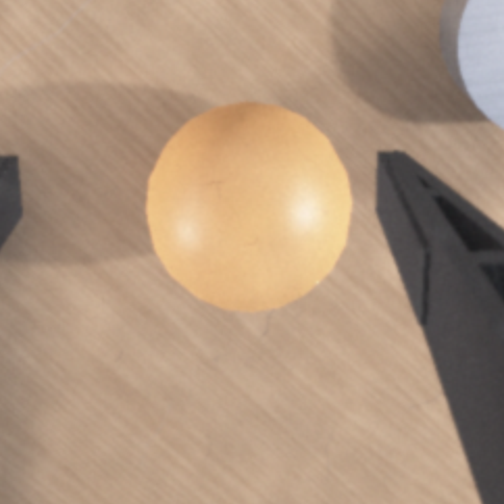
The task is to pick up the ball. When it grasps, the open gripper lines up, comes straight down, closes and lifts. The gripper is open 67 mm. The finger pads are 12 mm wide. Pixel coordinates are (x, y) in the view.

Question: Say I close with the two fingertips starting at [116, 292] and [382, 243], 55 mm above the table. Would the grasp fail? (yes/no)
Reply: yes
